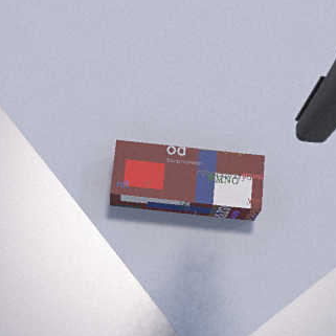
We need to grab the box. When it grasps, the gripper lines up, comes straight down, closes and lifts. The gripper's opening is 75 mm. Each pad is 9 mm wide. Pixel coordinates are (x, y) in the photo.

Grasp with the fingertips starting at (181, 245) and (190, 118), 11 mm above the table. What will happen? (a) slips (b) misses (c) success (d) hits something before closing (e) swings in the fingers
c
